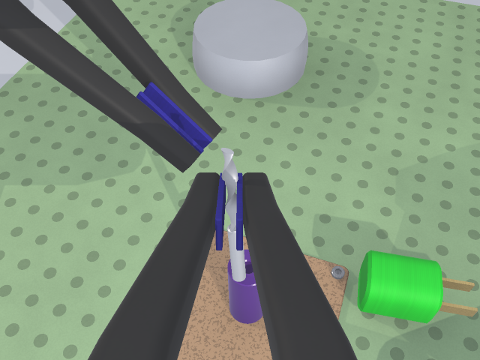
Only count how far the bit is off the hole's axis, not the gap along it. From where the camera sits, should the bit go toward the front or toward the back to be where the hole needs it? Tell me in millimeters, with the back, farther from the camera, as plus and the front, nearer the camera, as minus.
+6 mm

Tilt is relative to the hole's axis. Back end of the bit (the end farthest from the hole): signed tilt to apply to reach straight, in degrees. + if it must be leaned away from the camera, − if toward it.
-14°

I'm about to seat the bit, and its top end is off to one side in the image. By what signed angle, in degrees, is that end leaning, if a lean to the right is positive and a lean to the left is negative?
-4°

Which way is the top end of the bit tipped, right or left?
It's tipped left.

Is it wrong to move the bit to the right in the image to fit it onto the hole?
No

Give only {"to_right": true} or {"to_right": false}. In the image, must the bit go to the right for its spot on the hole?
{"to_right": true}
